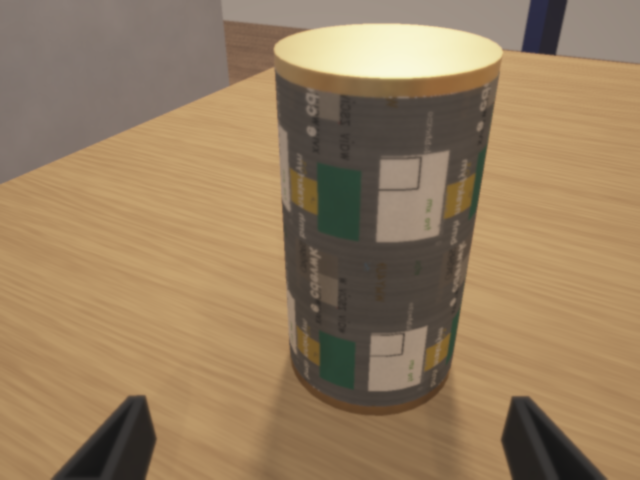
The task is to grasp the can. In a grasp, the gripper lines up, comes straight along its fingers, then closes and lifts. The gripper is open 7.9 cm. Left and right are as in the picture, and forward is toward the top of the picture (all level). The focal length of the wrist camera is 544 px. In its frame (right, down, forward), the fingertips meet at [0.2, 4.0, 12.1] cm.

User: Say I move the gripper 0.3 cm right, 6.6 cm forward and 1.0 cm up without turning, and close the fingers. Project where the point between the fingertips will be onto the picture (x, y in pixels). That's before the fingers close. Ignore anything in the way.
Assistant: [336, 227]

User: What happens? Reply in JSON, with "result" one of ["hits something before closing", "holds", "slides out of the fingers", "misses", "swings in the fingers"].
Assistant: {"result": "hits something before closing"}

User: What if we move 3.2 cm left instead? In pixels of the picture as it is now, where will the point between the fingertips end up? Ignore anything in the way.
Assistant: [184, 419]

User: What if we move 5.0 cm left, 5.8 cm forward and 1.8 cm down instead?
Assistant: [174, 314]

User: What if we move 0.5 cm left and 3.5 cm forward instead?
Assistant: [309, 315]

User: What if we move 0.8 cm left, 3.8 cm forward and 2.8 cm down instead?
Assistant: [300, 379]

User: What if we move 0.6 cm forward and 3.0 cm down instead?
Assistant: [327, 478]
